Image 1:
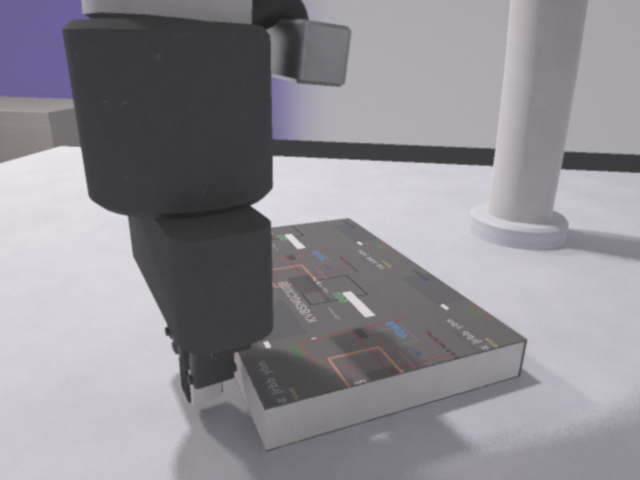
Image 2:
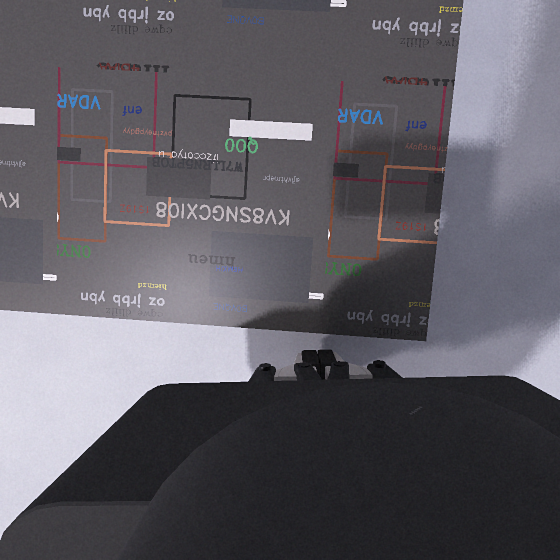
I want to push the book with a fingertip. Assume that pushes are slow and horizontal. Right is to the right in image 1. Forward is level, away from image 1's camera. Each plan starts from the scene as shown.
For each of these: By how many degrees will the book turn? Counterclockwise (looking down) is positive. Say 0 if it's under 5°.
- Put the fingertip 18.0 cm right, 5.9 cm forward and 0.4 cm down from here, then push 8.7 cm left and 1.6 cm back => -22
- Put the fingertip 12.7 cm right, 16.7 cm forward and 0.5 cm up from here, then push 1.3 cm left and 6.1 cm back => -10
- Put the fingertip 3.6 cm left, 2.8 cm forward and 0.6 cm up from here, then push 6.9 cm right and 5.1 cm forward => 0
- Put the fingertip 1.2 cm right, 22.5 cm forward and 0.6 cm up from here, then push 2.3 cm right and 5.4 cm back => 0
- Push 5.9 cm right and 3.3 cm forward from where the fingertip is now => 18
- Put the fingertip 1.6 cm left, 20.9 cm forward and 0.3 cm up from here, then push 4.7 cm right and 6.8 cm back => 0
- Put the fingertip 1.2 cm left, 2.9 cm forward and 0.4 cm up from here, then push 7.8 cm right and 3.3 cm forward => 21
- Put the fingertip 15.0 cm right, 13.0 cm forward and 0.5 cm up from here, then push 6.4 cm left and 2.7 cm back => 0
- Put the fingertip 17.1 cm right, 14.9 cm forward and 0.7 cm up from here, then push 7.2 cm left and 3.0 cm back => 0
